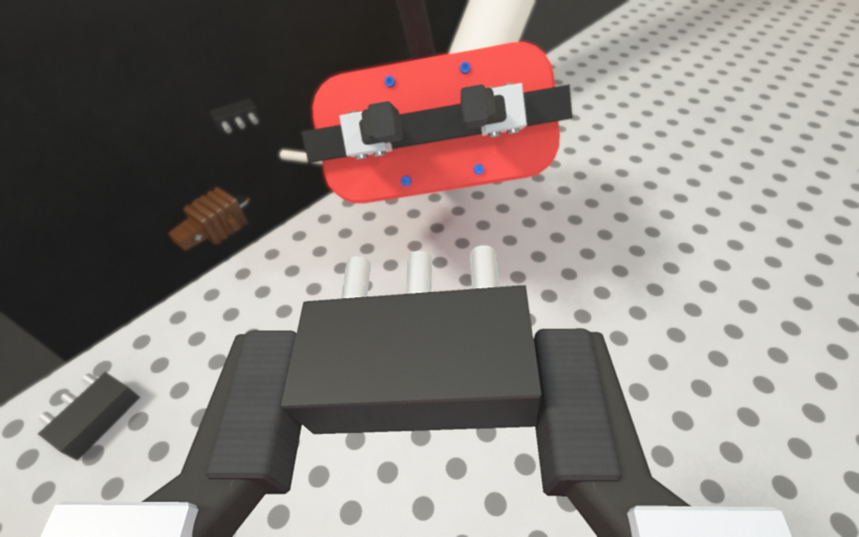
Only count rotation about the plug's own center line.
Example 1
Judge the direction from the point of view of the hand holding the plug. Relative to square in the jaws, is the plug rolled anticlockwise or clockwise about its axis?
Anticlockwise

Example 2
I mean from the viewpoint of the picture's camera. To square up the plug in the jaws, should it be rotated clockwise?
Yes

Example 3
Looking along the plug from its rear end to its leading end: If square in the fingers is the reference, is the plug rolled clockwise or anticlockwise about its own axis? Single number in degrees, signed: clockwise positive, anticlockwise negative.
-7

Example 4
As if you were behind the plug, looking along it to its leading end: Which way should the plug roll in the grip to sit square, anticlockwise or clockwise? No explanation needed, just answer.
Clockwise
